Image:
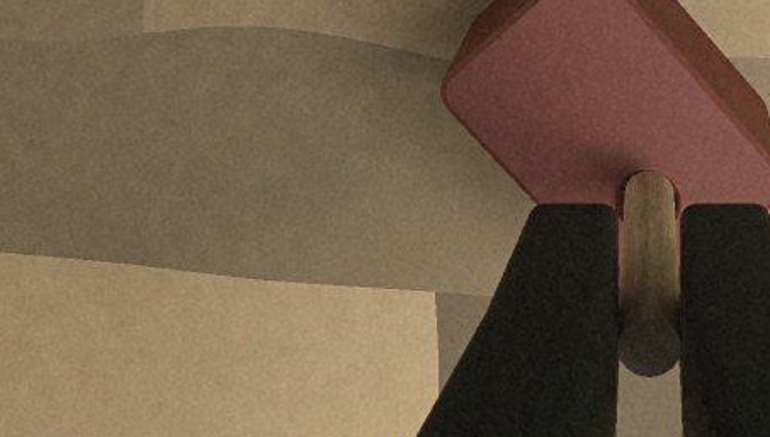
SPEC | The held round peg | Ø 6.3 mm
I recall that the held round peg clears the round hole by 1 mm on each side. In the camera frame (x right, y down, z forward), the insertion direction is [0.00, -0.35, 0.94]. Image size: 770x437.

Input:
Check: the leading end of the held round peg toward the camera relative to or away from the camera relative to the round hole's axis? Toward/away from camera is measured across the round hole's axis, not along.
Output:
Toward

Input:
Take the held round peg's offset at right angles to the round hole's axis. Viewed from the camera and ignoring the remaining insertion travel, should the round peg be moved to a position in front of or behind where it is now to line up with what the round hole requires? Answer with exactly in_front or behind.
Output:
behind
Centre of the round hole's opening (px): (645,203)
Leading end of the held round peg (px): (649,194)
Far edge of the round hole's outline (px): (645,233)
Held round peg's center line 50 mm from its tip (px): (649,341)
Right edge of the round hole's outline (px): (677,203)
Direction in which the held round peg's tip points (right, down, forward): [0.00, -0.35, 0.94]
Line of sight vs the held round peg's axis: 17°
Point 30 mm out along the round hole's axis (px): (645,281)
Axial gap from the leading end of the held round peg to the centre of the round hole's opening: 6.6 mm
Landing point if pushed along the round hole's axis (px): (649,179)
